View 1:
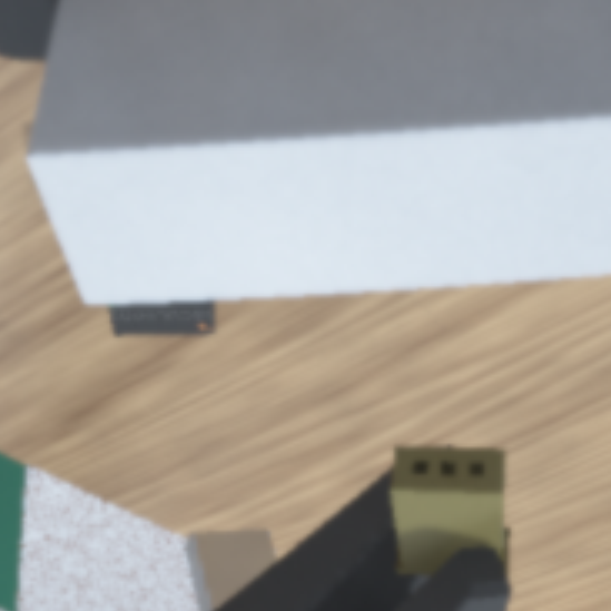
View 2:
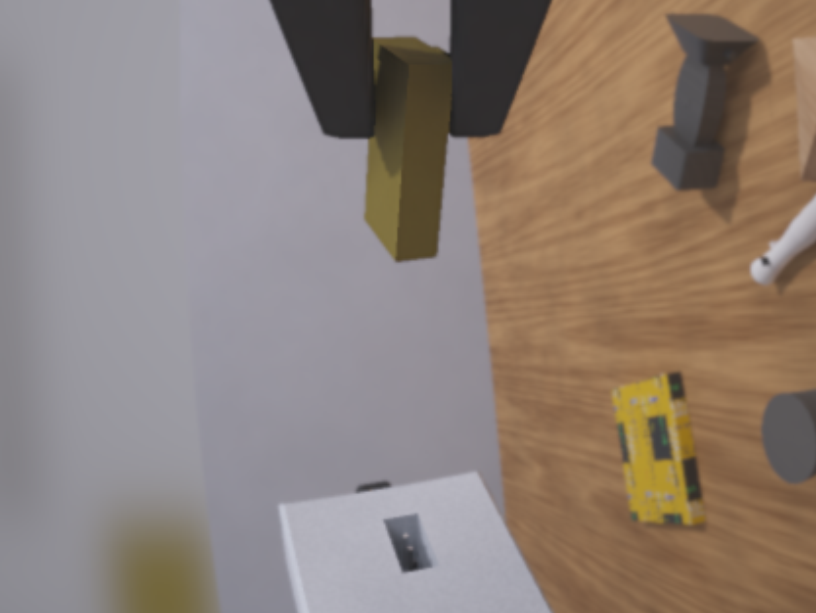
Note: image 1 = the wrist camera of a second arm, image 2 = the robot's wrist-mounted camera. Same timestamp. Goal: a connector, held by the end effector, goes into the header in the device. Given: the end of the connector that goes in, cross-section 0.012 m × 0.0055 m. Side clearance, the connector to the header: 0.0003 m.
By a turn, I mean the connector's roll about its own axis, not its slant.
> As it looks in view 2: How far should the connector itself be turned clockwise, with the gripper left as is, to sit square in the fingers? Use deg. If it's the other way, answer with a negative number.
21
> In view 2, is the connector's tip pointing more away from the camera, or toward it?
away
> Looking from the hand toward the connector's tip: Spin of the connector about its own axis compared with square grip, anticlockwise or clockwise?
anticlockwise
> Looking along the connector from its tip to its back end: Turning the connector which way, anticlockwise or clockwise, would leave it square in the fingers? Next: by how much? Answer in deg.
21° anticlockwise
